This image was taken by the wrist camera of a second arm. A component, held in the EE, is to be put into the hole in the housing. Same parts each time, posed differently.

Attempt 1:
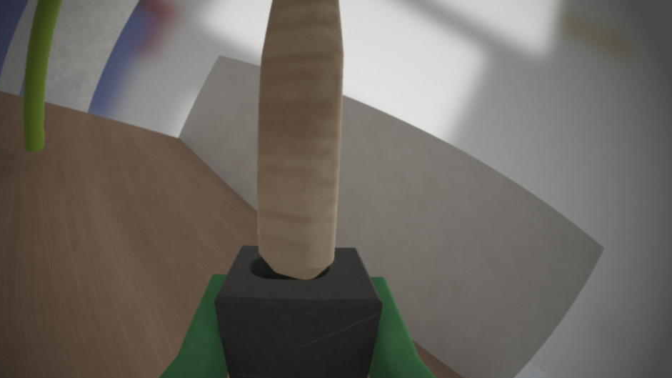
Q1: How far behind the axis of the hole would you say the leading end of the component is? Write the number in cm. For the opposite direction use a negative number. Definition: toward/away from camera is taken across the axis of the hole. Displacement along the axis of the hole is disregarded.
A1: -1.43

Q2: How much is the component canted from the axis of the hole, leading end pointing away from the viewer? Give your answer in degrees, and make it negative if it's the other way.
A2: 0

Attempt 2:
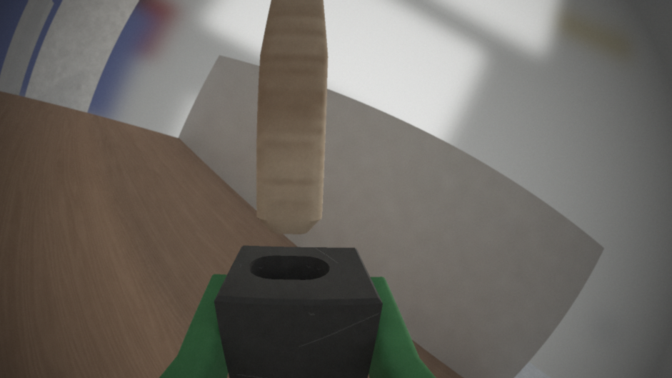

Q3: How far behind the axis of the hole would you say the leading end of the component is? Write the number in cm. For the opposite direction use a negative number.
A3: 0.00

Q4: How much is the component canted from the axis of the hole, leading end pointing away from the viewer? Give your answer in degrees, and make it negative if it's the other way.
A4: 0
